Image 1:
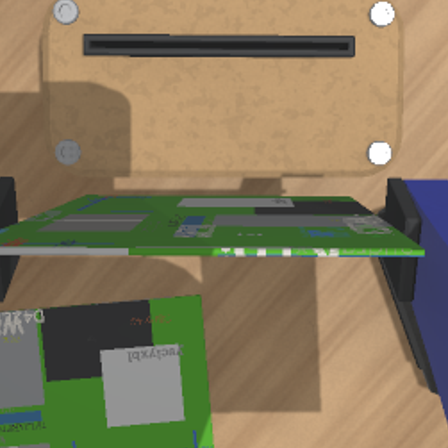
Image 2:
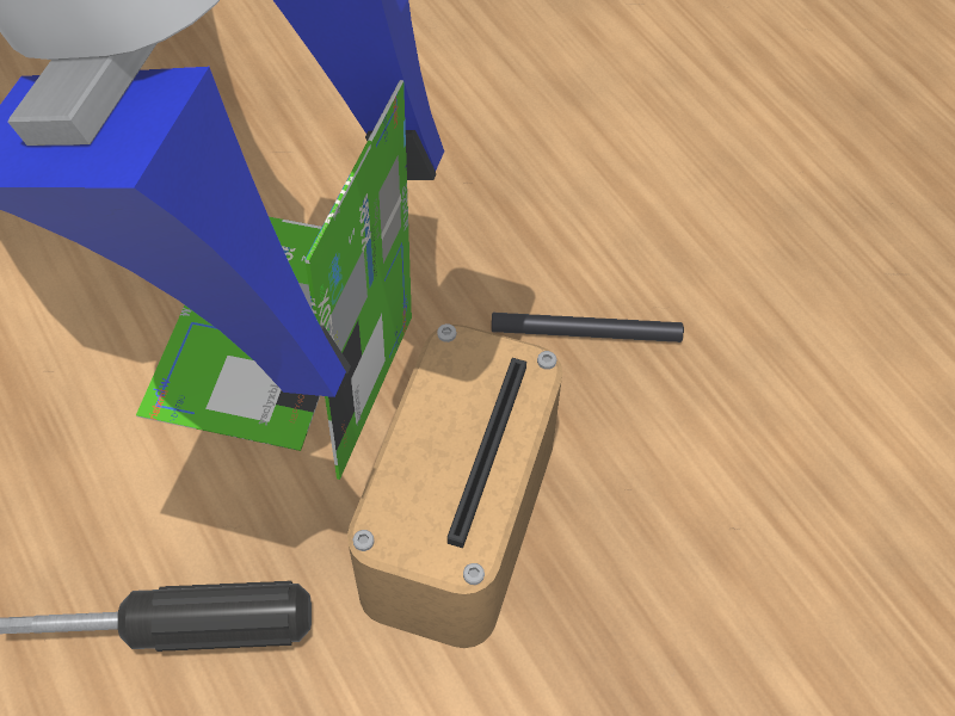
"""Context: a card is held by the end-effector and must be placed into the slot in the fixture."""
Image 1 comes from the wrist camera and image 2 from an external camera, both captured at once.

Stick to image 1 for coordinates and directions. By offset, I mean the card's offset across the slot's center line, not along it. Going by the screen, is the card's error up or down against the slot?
The error is down on the screen.
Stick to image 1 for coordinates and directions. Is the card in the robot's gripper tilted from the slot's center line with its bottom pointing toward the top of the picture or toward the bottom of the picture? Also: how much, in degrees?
0°
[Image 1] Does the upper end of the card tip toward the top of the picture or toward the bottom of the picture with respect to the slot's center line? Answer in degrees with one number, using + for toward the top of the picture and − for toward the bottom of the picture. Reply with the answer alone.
0
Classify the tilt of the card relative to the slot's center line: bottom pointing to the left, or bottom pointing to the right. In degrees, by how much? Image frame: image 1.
3° right
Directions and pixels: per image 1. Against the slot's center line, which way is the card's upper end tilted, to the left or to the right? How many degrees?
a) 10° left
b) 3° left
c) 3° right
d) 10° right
b
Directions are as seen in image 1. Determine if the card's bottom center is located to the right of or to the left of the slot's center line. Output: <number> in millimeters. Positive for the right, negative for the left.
-0.6
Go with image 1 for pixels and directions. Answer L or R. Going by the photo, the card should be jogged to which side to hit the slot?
R
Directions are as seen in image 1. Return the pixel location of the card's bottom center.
[217, 197]
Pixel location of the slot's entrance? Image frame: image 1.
[219, 45]
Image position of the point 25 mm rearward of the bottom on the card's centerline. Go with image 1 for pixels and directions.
[212, 207]
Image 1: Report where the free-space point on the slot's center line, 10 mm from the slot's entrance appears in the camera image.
[220, 40]
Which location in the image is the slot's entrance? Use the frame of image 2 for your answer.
[488, 445]
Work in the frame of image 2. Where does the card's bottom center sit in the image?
[375, 395]
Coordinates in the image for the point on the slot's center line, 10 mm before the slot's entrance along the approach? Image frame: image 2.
[489, 426]
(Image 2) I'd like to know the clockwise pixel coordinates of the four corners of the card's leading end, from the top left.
[406, 321], [410, 322], [342, 475], [338, 474]
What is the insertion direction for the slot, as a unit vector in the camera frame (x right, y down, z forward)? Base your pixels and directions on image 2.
[-0.01, 0.54, 0.84]
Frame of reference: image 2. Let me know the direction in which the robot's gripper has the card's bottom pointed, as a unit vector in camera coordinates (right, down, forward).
[-0.02, 0.58, 0.82]
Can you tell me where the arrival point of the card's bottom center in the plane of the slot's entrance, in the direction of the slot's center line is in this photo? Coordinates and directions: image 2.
[378, 411]
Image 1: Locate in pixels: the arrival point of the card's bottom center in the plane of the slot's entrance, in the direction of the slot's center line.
[217, 194]
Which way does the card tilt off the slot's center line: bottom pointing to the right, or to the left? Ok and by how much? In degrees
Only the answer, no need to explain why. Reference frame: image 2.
1° left
